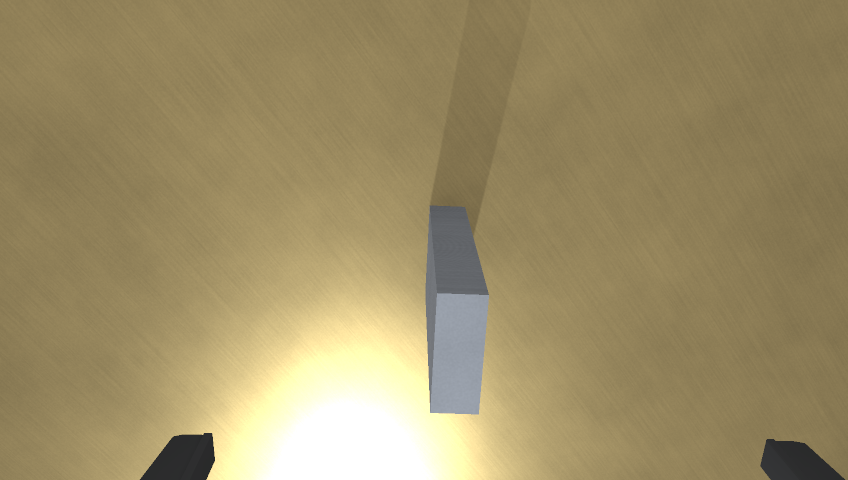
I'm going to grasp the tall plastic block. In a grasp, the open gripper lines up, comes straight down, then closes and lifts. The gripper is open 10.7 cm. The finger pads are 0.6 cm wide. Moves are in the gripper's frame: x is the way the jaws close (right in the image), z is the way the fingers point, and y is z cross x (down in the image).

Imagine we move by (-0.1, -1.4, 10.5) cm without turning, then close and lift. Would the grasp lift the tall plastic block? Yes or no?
No

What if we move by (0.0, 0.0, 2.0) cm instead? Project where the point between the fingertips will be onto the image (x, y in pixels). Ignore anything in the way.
(480, 392)

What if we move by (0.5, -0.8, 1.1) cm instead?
(511, 384)

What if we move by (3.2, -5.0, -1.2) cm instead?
(726, 224)
